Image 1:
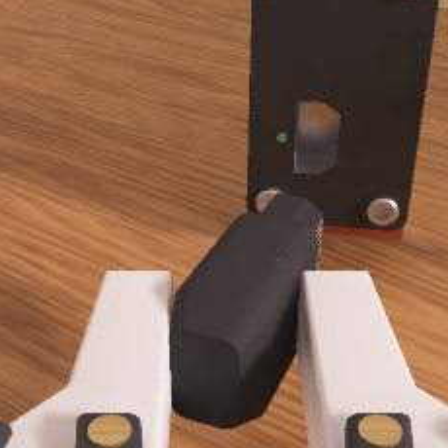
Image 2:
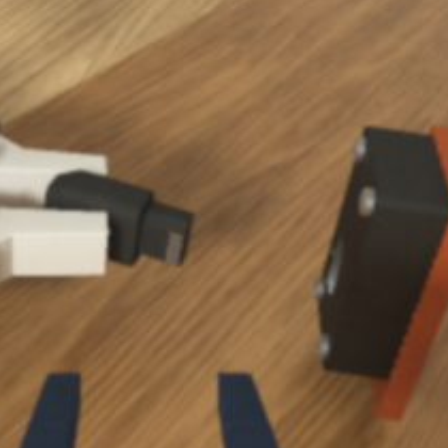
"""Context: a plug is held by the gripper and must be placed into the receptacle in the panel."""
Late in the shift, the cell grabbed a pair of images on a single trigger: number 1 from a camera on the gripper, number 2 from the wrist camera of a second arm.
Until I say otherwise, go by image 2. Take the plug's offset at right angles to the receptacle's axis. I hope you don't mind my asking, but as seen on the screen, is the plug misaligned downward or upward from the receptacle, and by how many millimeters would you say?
Upward, 1 mm
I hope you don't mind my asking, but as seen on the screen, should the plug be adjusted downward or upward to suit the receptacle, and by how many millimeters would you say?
Downward, 1 mm
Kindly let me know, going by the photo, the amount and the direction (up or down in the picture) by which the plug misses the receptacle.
Up, 1 mm
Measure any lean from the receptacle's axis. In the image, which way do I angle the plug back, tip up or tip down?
Tip up
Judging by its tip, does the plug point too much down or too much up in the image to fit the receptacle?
down
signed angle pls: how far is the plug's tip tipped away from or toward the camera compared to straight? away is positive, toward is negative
-10°
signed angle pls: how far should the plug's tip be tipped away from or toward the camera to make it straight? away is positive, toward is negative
+10°
